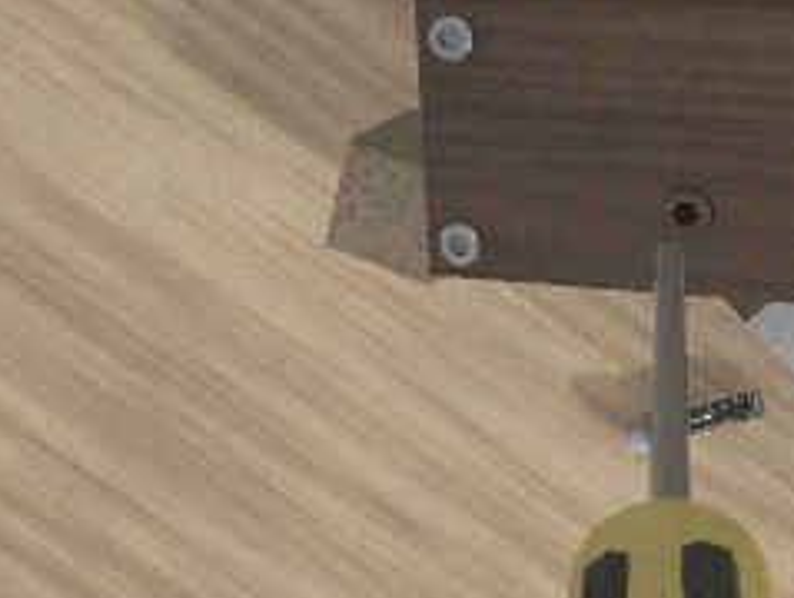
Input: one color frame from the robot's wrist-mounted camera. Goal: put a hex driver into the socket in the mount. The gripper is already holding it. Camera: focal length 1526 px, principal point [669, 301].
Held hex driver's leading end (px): [669, 253]
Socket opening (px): [685, 214]
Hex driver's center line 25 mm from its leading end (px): [669, 321]
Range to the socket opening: 20.1 cm
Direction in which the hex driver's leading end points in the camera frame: [0.00, -0.32, 0.95]
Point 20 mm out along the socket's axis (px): [647, 259]
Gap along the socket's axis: 15.1 mm
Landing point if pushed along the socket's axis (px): [696, 220]
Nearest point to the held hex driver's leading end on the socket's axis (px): [657, 247]
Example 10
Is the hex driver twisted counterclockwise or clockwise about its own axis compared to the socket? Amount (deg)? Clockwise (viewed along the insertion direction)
Unclear from this view: somewhere between 10° clockwise and 21° counterclockwise. I'd look again from closer, or from another side.
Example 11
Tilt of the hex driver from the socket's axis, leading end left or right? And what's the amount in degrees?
13° left
